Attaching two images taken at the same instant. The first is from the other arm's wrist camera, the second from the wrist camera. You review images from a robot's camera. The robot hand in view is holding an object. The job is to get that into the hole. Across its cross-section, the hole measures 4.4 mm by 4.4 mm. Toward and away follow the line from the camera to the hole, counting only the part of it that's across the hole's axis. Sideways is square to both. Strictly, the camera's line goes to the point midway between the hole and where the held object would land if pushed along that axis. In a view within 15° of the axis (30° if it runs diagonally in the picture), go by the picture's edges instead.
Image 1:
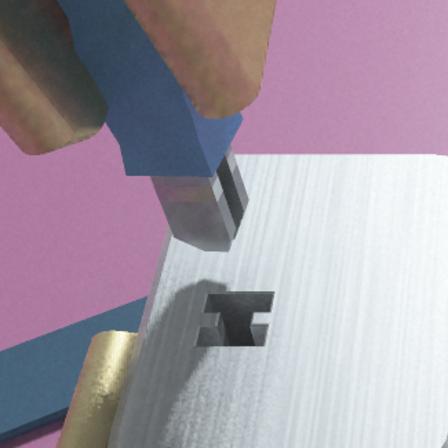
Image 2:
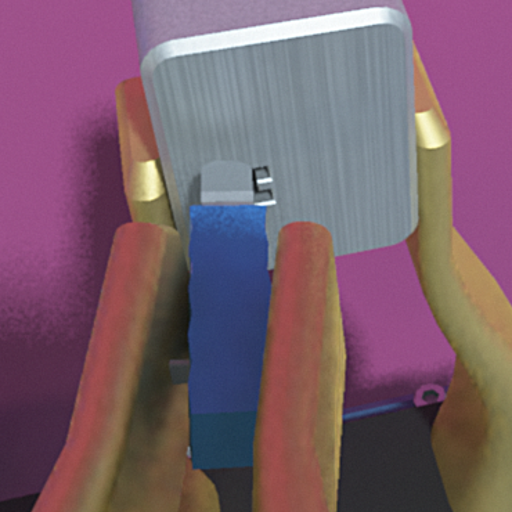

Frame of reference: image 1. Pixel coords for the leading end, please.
(220, 243)
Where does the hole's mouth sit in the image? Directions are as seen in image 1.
(234, 318)
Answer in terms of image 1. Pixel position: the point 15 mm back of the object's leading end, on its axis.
(155, 60)
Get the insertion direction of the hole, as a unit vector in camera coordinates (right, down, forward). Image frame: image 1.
[0.00, 0.68, 0.73]
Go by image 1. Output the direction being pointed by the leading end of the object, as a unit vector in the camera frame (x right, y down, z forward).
[0.10, 0.75, 0.66]
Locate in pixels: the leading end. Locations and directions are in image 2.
(225, 168)
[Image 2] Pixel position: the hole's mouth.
(245, 189)
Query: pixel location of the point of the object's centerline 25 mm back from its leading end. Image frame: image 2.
(232, 395)
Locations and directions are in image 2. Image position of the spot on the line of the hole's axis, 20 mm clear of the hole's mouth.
(282, 369)
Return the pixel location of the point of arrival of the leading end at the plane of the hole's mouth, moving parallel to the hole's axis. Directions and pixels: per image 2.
(222, 151)
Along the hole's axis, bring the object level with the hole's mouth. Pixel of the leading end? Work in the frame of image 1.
(226, 263)
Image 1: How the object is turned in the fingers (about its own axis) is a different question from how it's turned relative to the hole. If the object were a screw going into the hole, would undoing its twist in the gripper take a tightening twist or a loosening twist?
It would take a loosening twist of 6.7 degrees.
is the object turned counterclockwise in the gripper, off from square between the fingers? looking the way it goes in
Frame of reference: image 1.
no
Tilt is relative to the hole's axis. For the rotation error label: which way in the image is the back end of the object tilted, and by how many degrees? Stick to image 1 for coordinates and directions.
Left, 3.1°
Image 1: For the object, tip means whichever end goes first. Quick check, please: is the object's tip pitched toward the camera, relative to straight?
Yes
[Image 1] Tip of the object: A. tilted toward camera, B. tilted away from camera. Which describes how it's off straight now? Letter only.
A
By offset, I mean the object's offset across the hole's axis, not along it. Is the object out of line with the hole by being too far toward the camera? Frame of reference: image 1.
No
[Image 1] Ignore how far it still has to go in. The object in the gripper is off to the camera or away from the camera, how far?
Away from the camera, 5 mm.
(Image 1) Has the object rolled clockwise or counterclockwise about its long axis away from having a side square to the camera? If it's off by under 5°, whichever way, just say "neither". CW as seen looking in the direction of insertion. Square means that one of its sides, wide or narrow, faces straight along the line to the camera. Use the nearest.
clockwise
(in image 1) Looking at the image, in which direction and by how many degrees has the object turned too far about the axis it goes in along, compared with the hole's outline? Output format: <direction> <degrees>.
clockwise 8.0
